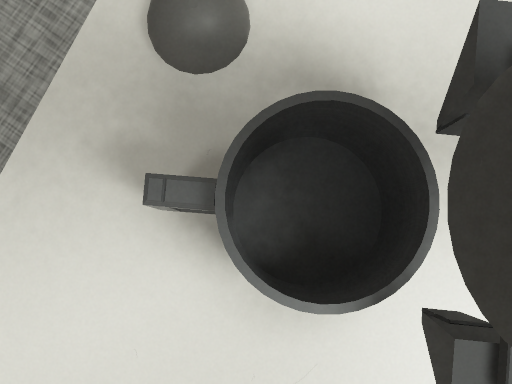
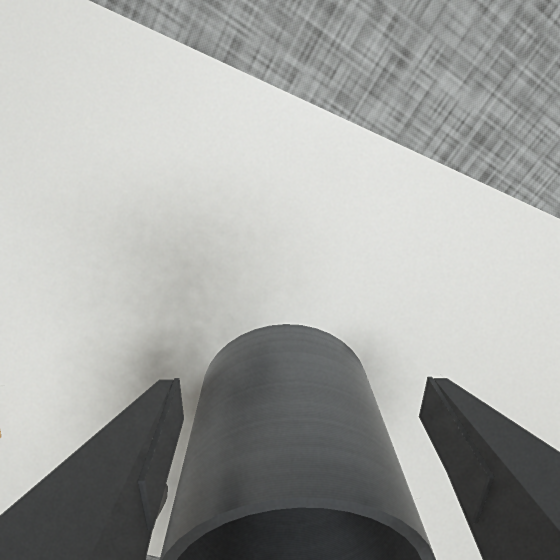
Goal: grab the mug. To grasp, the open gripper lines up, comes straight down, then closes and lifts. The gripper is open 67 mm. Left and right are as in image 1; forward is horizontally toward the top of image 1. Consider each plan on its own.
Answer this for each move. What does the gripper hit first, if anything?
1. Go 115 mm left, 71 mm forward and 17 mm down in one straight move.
The mug
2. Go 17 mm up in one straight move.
Nothing
